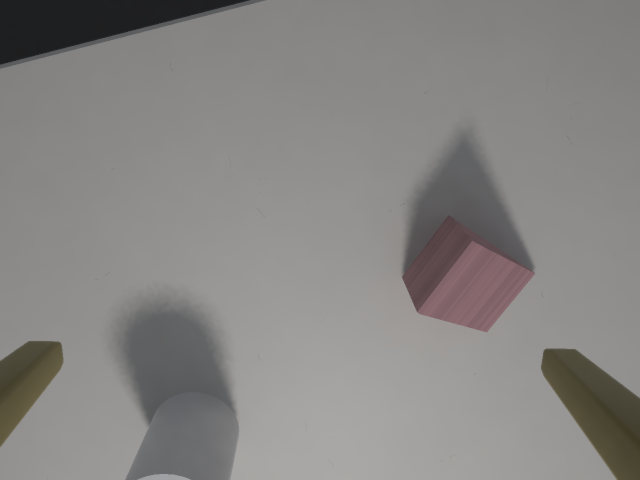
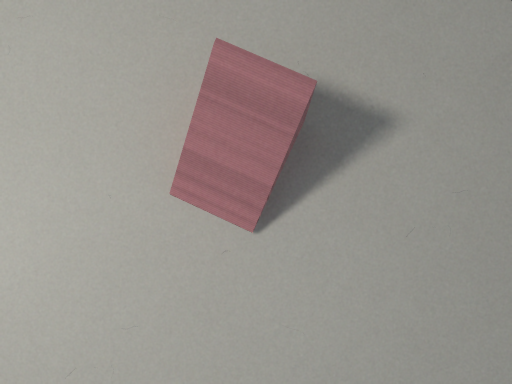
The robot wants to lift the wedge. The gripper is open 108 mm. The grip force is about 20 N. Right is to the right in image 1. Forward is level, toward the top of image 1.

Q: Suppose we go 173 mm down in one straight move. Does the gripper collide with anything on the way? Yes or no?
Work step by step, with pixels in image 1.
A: Path of the gripper's tip: (304, 356) to (307, 191)
Height above the table: 168 mm to -5 mm
After 168 mm, a finger hits the table at (412, 191).
Answer: Yes
